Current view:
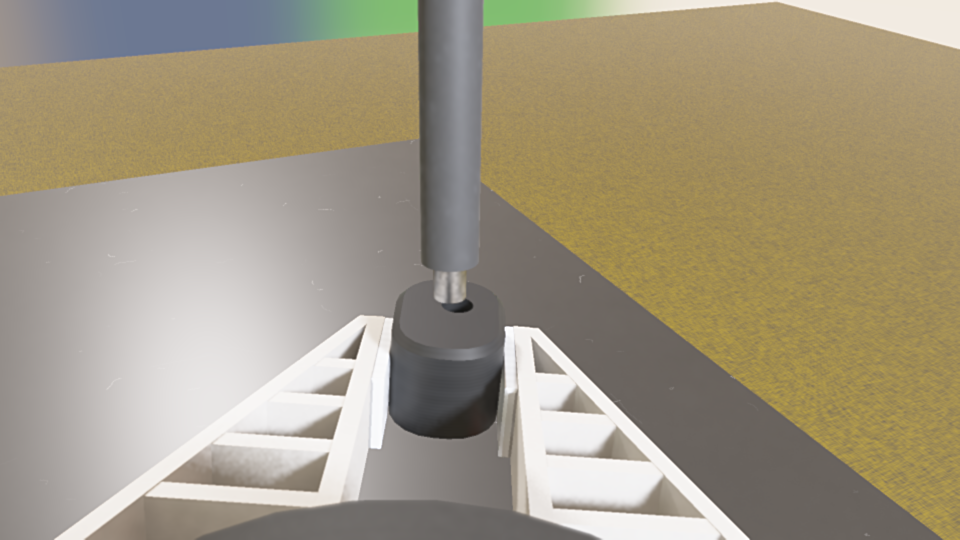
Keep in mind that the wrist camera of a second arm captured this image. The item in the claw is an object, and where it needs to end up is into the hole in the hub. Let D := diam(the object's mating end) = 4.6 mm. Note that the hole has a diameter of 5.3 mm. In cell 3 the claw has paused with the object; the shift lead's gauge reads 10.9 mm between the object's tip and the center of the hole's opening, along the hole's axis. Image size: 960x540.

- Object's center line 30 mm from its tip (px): (450, 82)
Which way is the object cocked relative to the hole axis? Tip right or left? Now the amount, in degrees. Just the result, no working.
Right, 4 degrees
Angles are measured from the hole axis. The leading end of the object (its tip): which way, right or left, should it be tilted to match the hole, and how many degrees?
Left, 4°
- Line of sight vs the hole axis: 60 degrees
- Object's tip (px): (449, 296)
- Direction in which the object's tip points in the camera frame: [-0.02, 0.92, 0.40]
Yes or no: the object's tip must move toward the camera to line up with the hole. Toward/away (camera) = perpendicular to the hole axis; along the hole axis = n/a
No
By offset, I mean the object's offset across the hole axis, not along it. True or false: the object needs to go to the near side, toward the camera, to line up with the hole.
False
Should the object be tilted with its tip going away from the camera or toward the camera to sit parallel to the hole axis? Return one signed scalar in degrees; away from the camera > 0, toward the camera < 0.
4
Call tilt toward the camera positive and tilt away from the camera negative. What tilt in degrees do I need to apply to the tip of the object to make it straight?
-4°
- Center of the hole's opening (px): (457, 304)
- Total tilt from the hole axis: 5 degrees
